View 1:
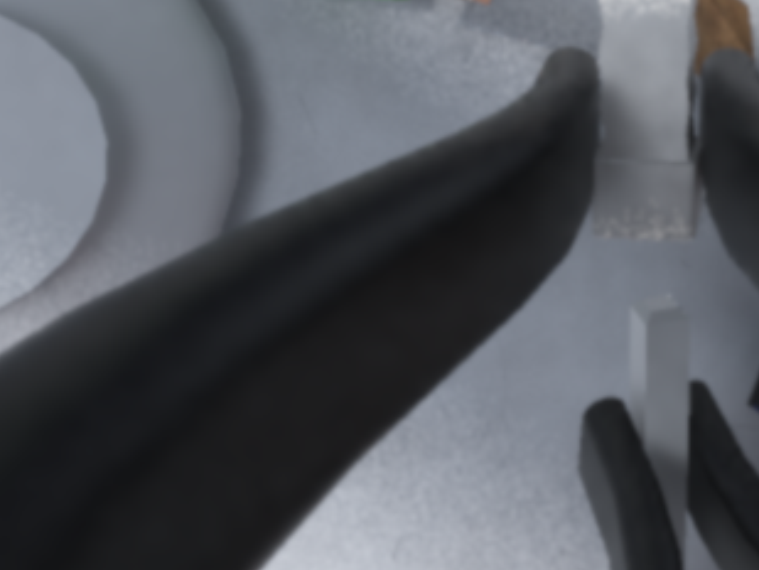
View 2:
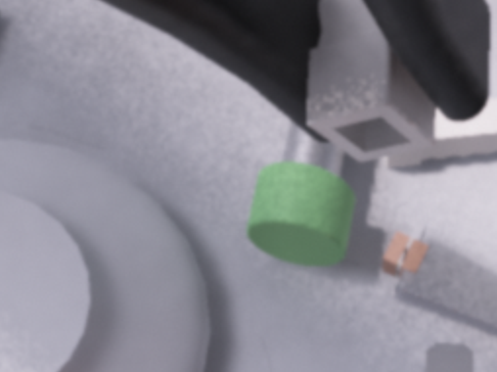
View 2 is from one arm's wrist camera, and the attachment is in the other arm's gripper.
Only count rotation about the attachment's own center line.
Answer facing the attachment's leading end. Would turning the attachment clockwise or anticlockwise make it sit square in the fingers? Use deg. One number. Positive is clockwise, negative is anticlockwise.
7
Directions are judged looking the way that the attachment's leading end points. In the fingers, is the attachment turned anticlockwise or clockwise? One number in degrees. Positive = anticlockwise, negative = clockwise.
-7
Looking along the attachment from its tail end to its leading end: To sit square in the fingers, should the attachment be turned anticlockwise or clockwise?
Anticlockwise
